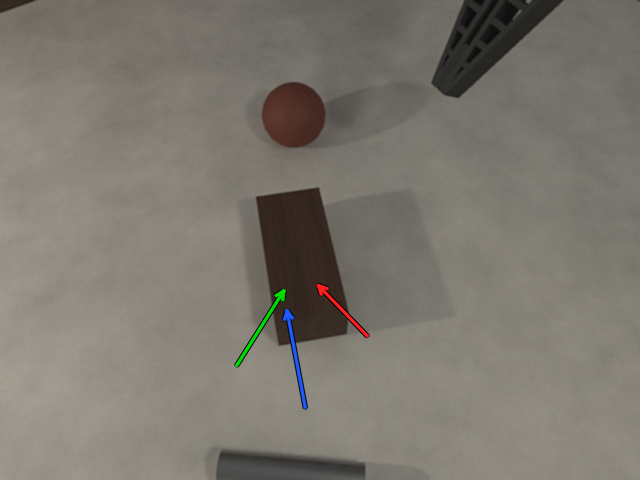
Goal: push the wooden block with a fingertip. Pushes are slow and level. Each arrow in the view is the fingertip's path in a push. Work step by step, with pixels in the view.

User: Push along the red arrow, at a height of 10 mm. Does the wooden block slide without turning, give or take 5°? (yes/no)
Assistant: Center of mass: (299, 263)
Path: (367, 335) to (318, 285)
Looking along the push, its line passes 1 mm right of the center of mass.
The fingertip meets that side 60° from head-on, so it slides along it, and the force ends up left of the center of mass.
That turns it clockwise.
Answer: no
